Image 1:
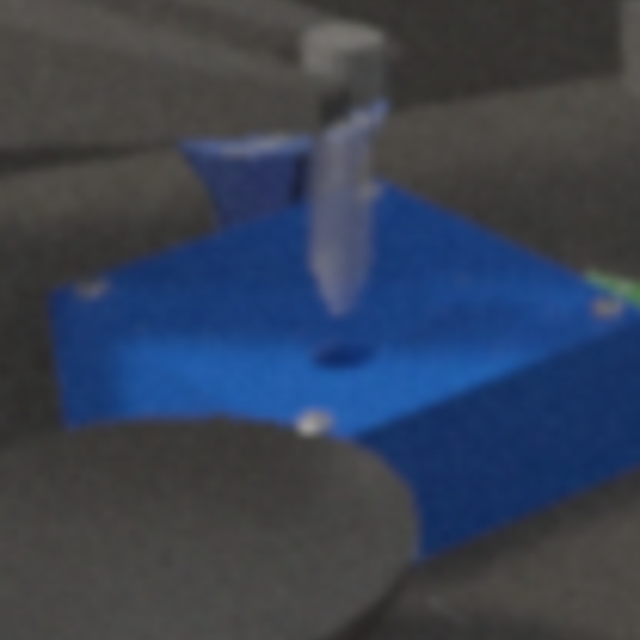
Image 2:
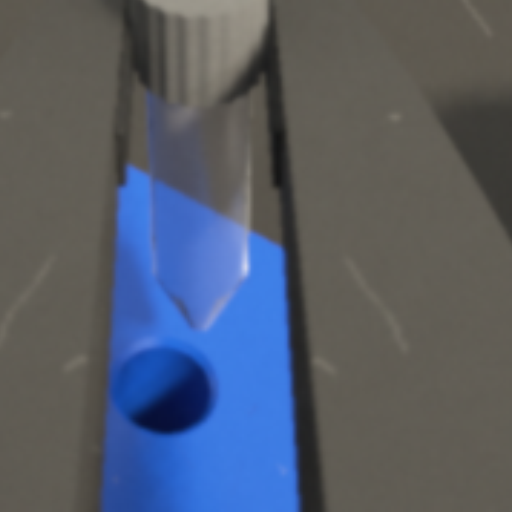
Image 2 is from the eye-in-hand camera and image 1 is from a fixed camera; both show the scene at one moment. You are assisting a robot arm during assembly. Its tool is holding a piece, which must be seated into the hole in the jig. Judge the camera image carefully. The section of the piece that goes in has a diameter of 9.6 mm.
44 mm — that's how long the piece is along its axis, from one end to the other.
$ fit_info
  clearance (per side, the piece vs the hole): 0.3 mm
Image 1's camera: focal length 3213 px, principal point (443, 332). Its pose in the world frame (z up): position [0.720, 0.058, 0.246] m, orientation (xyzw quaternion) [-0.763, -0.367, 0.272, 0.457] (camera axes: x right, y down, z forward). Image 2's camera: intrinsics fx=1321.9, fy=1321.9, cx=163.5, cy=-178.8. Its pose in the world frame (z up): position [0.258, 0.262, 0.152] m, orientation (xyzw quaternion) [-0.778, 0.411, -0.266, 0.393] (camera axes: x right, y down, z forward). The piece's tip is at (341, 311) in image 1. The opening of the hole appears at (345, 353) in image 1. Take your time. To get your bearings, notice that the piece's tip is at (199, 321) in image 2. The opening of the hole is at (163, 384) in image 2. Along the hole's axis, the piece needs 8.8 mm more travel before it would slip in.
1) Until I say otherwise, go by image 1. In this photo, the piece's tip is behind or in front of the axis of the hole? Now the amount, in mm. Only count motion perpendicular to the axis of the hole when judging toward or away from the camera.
3 mm in front
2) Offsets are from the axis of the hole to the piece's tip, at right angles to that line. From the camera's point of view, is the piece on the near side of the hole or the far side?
The near side.
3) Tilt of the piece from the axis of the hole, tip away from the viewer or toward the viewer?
toward
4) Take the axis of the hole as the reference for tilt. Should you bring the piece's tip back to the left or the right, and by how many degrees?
The right, 6°
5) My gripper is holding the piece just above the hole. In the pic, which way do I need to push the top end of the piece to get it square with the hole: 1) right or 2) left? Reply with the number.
2
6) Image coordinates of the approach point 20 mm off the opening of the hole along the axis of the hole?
(333, 237)
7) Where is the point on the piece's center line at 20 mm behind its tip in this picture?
(342, 189)
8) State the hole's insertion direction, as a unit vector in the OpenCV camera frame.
[0.08, 0.90, 0.43]
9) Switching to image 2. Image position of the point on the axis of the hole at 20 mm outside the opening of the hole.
(182, 262)
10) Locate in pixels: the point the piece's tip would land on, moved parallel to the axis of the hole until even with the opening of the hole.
(190, 373)
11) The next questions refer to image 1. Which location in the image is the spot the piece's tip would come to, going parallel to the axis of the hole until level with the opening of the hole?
(346, 363)
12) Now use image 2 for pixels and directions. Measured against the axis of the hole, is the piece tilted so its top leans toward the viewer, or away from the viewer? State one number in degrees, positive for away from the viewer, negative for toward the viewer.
3
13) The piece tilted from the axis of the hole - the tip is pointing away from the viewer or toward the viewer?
toward
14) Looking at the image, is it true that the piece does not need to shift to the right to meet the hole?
Yes
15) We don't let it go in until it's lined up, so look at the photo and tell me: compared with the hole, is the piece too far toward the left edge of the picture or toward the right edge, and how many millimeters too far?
Toward the right edge, 3 mm
